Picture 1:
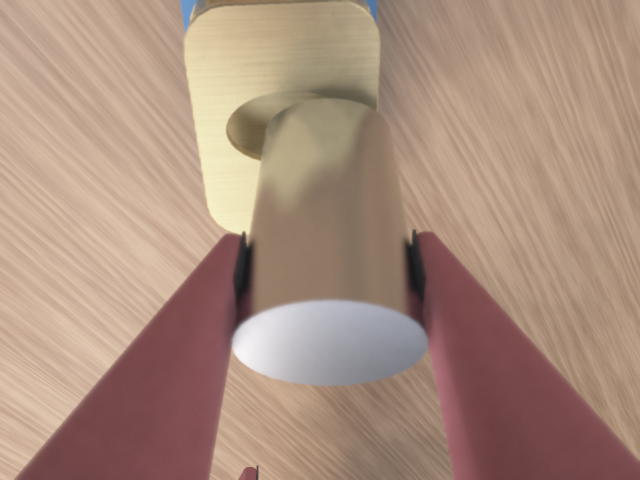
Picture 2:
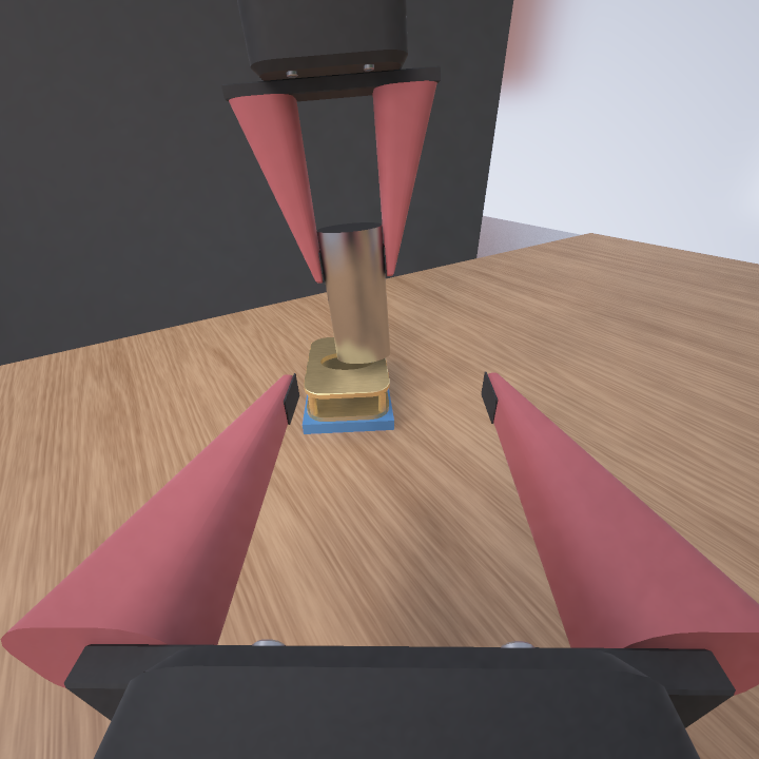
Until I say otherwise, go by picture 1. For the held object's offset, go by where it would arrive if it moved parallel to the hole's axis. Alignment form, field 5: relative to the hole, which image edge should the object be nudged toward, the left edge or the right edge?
Left edge
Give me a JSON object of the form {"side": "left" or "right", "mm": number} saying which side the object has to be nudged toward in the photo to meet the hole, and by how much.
{"side": "left", "mm": 12}
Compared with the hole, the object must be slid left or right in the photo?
Left
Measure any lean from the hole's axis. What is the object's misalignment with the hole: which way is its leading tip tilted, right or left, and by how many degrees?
Right, 4 degrees
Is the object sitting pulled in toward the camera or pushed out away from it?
Pushed out away from the camera, 1 mm.
